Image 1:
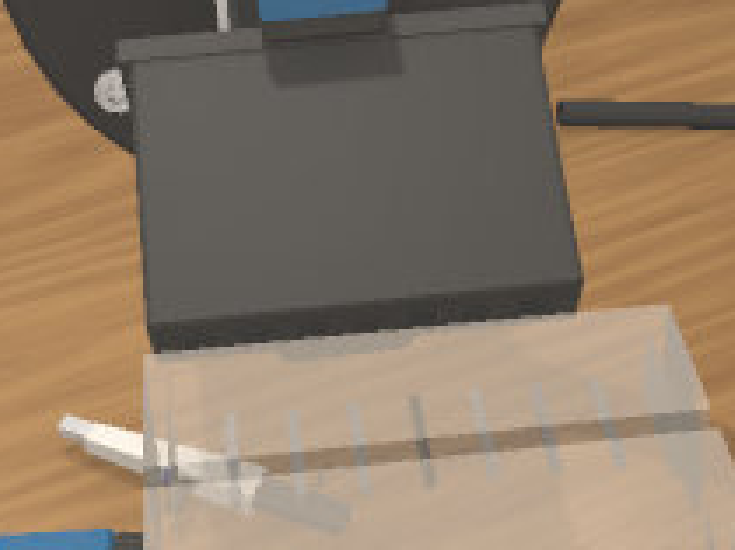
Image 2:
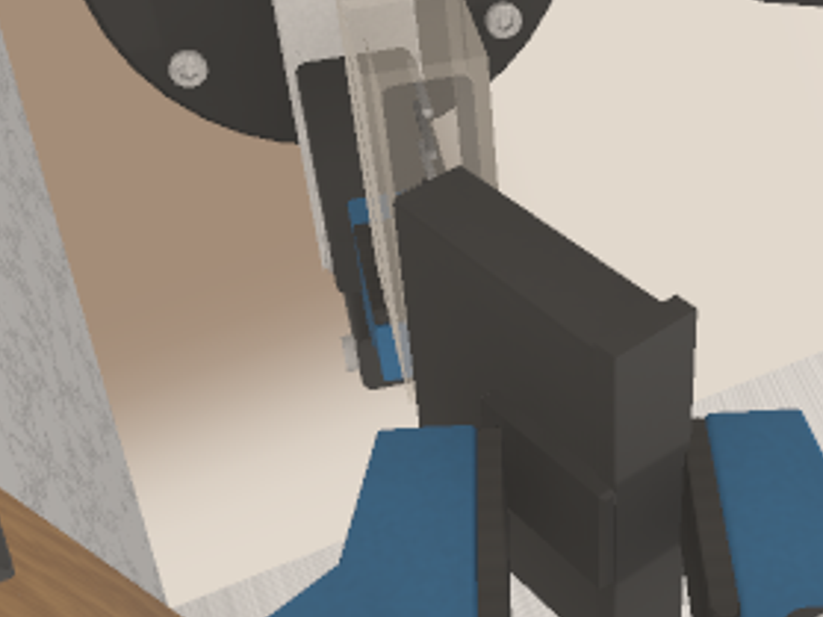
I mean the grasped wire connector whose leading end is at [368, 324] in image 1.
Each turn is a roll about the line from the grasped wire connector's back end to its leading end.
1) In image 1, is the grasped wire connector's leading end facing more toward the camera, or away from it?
Toward

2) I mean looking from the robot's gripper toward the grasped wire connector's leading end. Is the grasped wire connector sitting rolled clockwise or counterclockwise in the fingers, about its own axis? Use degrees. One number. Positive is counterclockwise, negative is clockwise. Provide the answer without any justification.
0

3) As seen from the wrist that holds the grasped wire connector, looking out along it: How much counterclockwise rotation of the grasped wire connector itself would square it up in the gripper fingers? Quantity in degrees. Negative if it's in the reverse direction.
0
